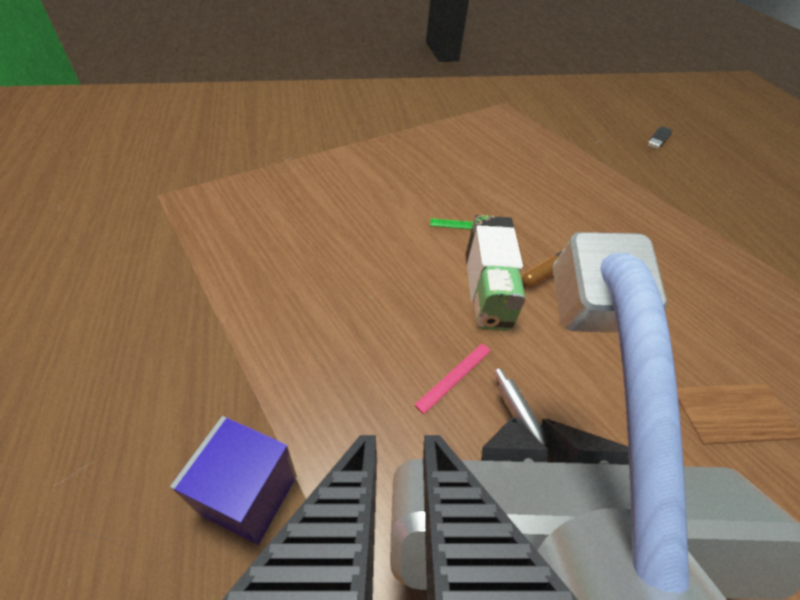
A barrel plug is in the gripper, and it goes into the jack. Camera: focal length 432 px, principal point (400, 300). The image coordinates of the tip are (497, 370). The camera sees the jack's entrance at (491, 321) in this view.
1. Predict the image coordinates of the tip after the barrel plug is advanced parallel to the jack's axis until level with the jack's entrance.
(490, 321)
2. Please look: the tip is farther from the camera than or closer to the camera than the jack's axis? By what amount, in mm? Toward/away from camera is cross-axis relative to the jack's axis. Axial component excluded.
0.2 mm closer
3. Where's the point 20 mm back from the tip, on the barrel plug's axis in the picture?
(513, 397)
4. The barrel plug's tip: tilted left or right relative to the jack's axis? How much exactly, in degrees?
20° left
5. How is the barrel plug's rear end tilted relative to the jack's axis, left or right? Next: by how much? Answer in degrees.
20° right
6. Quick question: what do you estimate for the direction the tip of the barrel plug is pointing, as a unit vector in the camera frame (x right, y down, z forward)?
[-0.33, -0.71, 0.62]
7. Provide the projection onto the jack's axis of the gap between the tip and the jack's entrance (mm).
39.4
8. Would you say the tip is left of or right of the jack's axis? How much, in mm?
0.6 mm left
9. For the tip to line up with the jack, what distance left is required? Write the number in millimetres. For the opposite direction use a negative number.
-0.6
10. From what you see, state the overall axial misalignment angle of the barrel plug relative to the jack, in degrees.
21
